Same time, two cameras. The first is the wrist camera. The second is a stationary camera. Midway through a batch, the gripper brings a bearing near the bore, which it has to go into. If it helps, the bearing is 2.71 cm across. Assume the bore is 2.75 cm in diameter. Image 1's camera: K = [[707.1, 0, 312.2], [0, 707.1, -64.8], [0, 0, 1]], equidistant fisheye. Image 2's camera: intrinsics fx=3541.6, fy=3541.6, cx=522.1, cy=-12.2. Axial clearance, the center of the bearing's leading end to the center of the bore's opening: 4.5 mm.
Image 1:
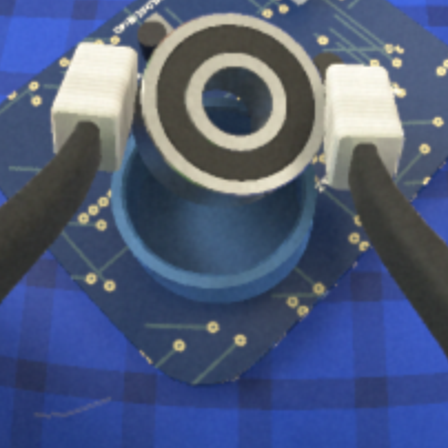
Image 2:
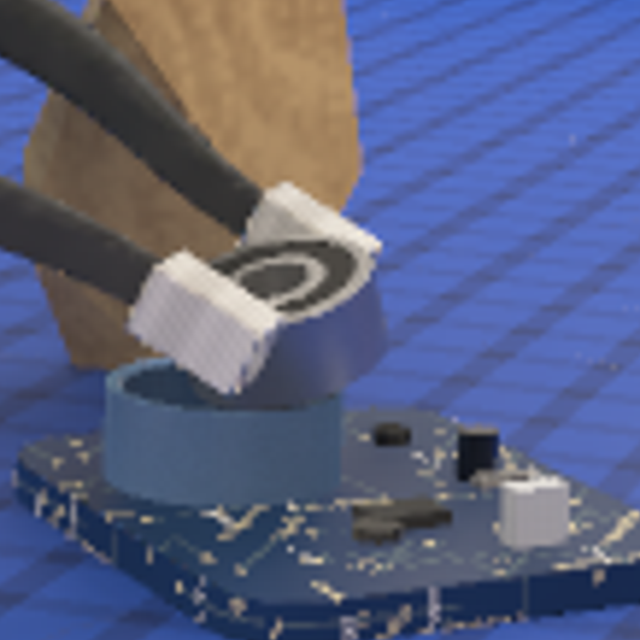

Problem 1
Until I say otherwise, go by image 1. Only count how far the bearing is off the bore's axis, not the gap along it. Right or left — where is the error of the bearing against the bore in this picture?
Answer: Right

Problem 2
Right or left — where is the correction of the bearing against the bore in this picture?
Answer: Left

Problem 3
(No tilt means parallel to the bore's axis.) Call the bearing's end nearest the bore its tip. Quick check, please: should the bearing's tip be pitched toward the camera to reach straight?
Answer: Yes

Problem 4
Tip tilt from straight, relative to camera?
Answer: 13° away from the camera.

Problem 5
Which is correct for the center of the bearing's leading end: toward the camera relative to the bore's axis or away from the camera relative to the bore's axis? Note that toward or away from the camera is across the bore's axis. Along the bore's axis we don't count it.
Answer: Away

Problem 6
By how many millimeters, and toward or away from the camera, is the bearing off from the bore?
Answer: 9.0 mm away from the camera.

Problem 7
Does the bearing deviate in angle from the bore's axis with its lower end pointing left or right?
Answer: Left

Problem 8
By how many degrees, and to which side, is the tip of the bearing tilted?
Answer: 15° to the left
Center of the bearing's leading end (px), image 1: [219, 121]
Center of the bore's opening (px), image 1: [212, 187]
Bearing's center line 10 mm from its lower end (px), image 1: [234, 103]
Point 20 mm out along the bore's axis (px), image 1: [201, 136]
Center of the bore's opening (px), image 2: [225, 382]
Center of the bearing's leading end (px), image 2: [290, 358]
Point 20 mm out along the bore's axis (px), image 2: [230, 236]
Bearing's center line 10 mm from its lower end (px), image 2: [274, 292]
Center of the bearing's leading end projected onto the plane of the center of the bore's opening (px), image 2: [288, 391]
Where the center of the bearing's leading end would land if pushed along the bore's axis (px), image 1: [220, 133]

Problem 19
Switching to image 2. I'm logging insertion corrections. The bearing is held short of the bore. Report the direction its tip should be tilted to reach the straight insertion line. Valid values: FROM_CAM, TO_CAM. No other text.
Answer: TO_CAM

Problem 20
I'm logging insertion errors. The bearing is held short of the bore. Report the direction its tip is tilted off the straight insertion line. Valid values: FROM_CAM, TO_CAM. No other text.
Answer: FROM_CAM
